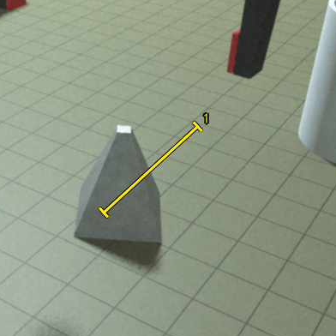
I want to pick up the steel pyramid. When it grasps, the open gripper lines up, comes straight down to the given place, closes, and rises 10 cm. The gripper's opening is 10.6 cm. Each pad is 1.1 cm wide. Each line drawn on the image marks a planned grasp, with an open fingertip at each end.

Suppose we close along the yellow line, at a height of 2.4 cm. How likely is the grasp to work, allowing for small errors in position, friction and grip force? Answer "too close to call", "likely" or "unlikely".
unlikely
